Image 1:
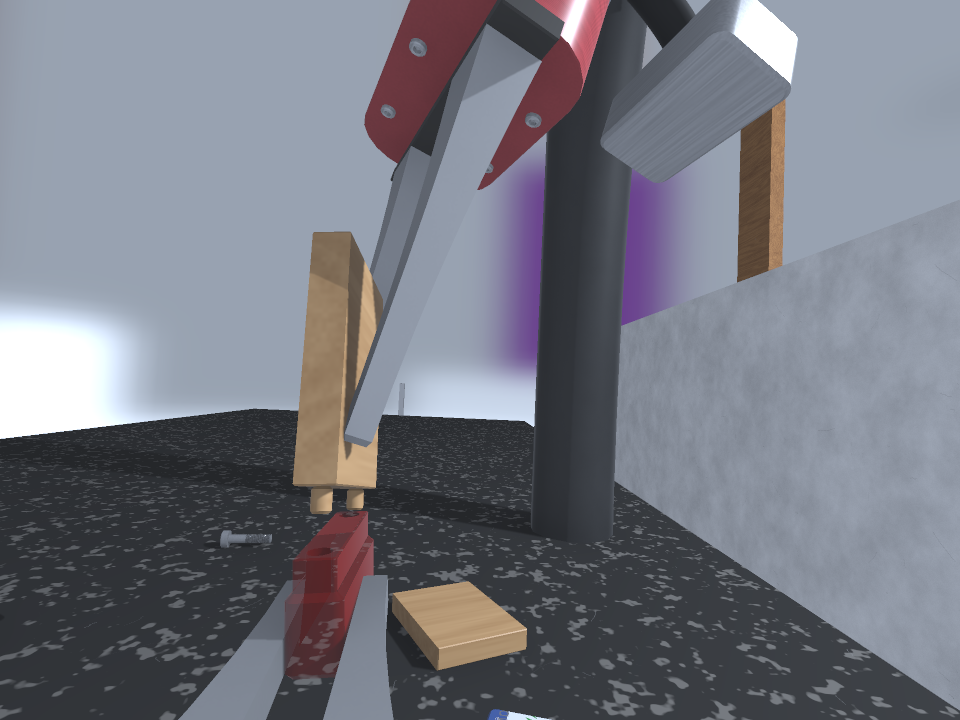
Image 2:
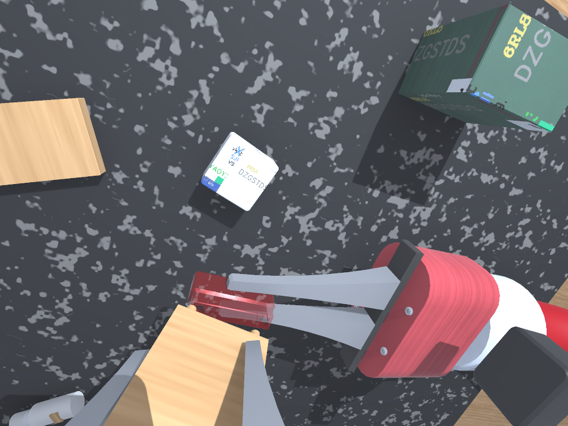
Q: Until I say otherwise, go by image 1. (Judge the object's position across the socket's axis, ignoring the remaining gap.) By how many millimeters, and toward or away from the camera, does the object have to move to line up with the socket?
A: 4 mm toward the camera.
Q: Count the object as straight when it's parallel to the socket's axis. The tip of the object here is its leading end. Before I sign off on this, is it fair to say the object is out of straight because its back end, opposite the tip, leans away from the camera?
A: Yes
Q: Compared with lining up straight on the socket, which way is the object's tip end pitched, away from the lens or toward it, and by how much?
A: Toward the lens, 11°
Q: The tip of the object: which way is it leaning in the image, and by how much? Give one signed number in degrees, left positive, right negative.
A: 4°
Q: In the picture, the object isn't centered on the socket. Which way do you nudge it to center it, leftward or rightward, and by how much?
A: Leftward, 1 mm
